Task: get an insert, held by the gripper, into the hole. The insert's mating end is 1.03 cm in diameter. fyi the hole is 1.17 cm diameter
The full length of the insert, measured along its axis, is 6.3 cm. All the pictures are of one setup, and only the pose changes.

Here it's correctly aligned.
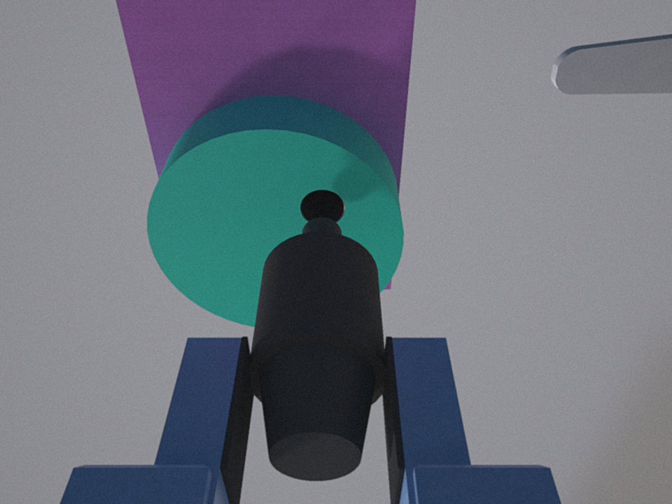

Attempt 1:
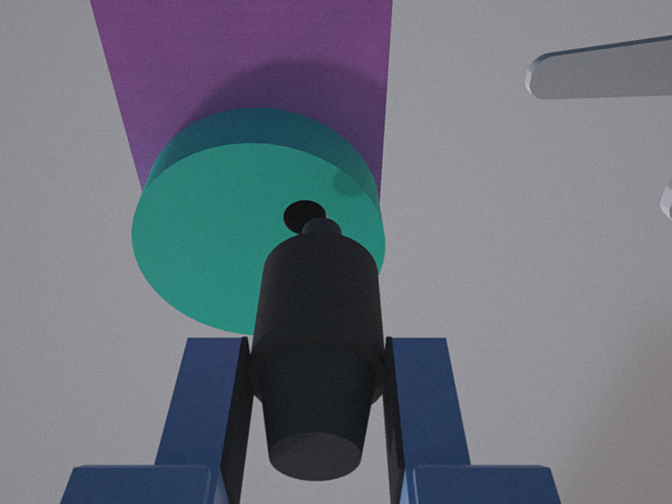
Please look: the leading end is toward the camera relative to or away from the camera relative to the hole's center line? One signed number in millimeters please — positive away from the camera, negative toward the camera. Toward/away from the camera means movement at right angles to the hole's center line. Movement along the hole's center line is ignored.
-3.9
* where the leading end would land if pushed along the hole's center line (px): (321, 206)

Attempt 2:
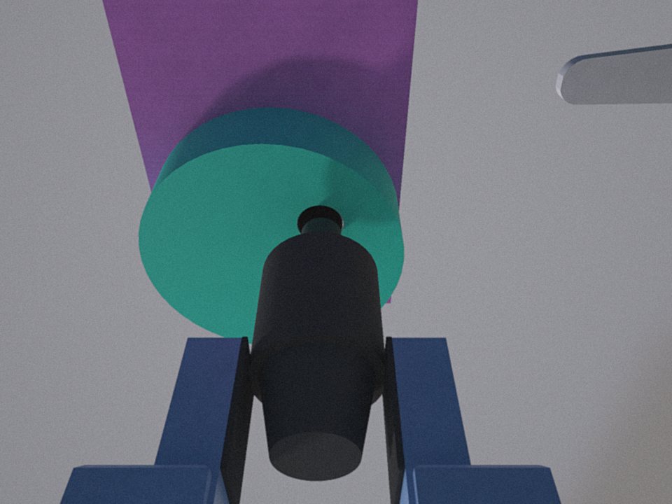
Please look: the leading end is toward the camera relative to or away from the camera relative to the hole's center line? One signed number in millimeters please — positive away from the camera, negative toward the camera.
0.0
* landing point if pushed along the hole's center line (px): (321, 224)
